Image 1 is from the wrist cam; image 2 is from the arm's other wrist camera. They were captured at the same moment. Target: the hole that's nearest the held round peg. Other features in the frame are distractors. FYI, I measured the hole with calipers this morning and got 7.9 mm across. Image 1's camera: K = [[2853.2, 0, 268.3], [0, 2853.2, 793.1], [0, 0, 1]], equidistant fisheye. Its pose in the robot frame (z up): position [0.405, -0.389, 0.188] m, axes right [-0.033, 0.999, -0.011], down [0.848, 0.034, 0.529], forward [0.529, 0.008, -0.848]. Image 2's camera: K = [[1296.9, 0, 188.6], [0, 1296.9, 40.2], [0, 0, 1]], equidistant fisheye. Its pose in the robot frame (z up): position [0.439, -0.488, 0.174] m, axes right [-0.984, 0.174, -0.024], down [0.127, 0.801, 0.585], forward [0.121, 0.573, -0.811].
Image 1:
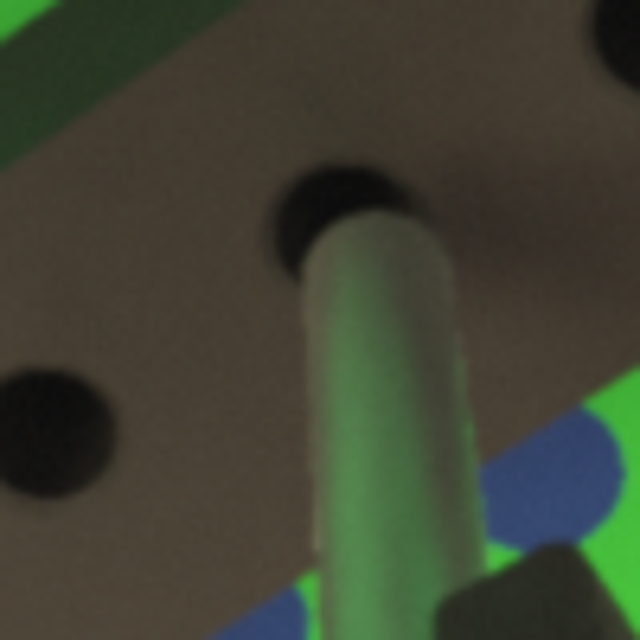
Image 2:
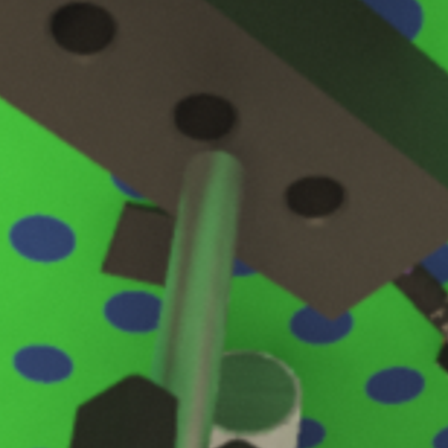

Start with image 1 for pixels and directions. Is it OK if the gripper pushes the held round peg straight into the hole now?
Not yet. Tilt the held round peg's tail end 6° nearer to the camera, pivoting on its leading end. Shift the held round peg 1.4 mm to the left and 1.2 mm further from the camera. Then push it straight in.
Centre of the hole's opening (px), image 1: [347, 239]
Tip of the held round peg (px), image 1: [377, 277]
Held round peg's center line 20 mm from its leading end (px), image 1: [395, 485]
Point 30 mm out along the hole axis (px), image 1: [357, 483]
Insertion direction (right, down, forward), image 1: [0.01, -0.53, 0.85]
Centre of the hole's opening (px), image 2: [204, 121]
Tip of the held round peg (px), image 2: [215, 172]
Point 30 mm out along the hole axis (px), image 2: [200, 292]
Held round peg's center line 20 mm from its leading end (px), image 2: [197, 294]
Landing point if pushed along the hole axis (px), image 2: [216, 127]
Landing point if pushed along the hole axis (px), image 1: [373, 217]
